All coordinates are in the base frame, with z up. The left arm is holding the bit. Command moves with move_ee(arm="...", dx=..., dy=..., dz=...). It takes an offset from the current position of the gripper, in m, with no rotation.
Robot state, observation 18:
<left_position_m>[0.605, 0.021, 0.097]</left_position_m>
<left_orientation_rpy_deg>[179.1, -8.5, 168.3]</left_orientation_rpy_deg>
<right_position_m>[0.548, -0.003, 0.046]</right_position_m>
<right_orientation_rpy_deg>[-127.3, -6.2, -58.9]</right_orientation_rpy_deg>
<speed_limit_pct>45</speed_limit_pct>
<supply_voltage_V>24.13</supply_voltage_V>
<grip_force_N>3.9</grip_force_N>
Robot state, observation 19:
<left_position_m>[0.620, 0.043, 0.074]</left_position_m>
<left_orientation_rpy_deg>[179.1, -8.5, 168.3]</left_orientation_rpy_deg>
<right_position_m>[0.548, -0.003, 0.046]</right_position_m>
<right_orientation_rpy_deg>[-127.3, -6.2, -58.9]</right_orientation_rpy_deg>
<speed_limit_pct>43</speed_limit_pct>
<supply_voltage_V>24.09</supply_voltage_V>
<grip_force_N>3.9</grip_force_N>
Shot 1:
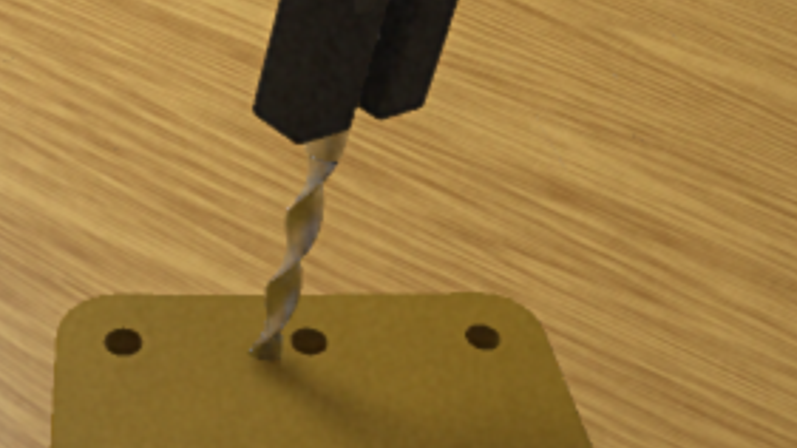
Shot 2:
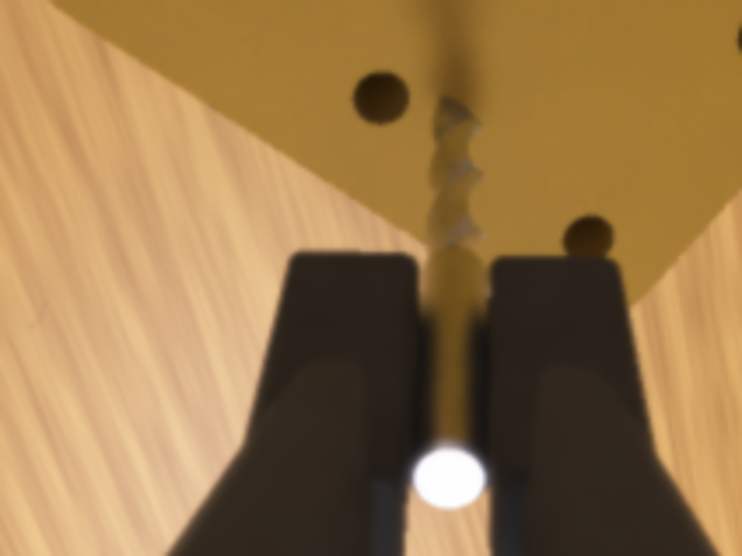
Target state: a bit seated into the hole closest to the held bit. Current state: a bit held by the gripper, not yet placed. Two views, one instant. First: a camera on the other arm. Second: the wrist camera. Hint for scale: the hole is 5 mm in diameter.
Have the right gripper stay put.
move_ee(arm="right", dx=0.000, dy=0.000, dz=0.000)
